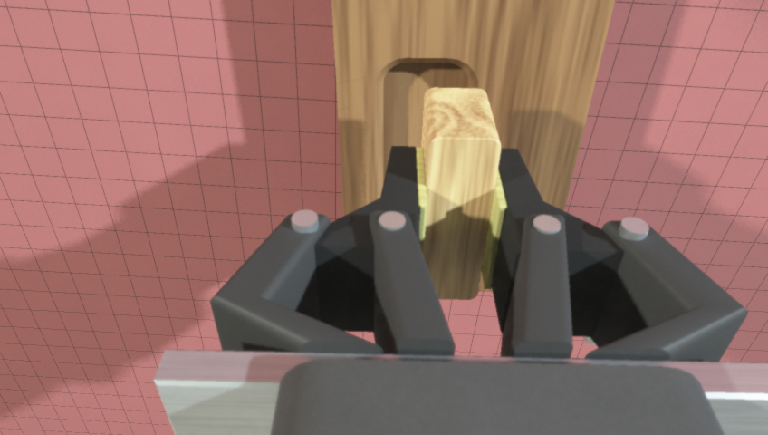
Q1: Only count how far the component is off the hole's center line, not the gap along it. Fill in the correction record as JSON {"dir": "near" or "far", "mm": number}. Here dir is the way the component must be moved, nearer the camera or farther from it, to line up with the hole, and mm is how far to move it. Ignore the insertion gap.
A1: {"dir": "far", "mm": 5.6}
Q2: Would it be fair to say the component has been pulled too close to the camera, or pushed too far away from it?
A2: pulled
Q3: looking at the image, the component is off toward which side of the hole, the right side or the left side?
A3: the right side
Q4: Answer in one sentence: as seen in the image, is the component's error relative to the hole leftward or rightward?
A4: Its error is rightward.
